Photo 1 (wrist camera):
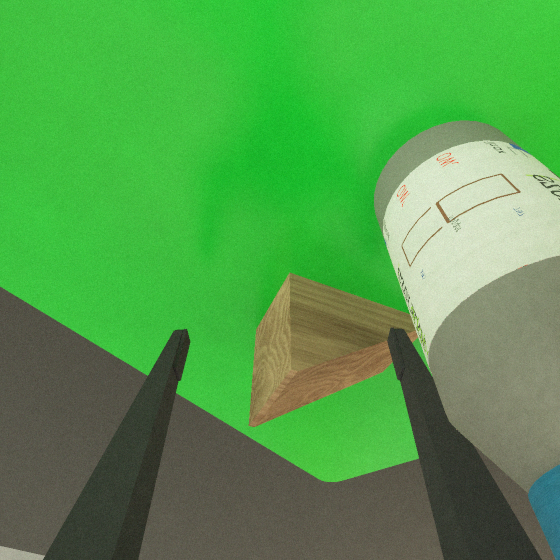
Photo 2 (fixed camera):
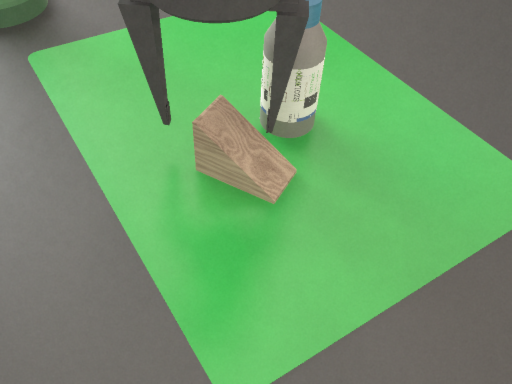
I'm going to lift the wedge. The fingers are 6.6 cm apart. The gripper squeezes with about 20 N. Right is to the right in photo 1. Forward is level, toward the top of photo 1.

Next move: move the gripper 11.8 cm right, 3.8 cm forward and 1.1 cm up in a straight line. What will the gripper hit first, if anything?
The wedge
